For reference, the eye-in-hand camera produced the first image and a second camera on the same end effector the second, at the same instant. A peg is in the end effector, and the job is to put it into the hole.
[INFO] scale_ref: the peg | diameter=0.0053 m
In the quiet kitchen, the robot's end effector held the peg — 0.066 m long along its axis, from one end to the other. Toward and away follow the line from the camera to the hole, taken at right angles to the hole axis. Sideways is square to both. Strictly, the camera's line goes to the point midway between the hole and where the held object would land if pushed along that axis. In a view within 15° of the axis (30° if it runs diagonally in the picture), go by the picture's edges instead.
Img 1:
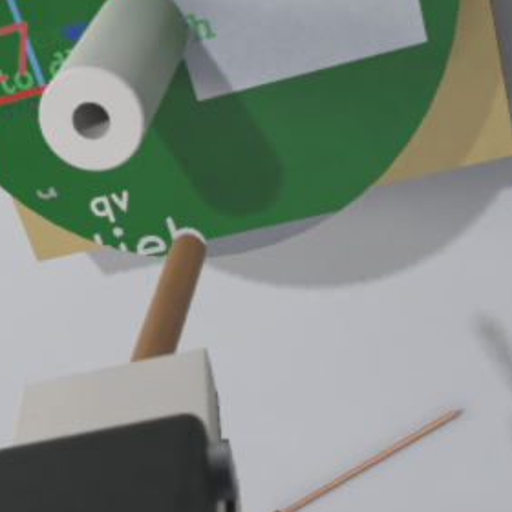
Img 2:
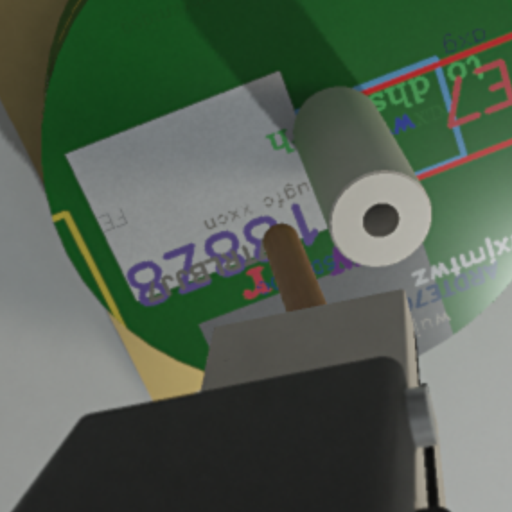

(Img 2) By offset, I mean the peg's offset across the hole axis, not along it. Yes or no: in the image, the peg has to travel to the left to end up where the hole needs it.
No
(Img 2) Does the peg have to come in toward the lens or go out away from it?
out
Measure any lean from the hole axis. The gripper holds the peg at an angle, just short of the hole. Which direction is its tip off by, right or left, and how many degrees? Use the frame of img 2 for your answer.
Left, 1.6 degrees
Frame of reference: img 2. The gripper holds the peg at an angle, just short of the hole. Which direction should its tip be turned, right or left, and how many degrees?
Right, 1.6 degrees
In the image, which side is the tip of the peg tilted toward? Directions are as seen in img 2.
Left
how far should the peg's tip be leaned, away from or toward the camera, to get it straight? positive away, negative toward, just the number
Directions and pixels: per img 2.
-2.3°
